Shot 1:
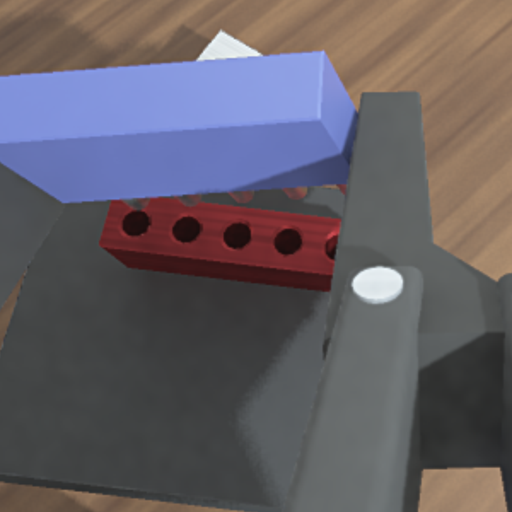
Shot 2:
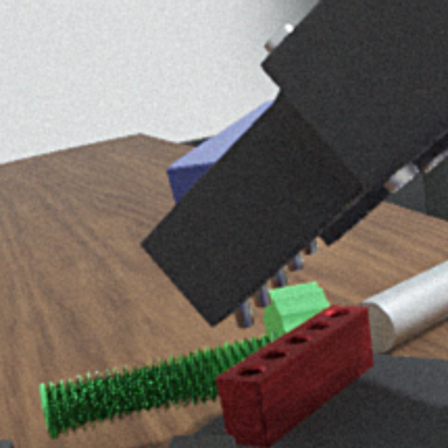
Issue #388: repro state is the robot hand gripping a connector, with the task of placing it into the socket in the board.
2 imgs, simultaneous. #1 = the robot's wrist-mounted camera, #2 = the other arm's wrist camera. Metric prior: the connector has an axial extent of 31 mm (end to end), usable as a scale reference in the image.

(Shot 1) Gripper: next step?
Tilt the connector's tail end 8 degrees right, pivoting on its bottom. Twist it 8 degrees clockwise, as seen from its tail end. Move the connector 2.9 mm left and 3.4 mm toward the bottom of the picture. Then slide it straight in.
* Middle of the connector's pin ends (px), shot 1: (244, 193)
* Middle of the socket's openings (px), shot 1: (236, 234)
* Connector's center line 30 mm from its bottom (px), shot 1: (153, 101)
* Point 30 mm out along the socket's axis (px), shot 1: (183, 164)
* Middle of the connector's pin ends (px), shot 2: (280, 285)
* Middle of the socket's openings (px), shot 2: (297, 339)
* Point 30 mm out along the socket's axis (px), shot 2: (276, 182)
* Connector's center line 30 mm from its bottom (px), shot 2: (244, 134)
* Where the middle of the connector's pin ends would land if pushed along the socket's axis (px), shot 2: (287, 334)
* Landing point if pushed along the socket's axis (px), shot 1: (257, 214)
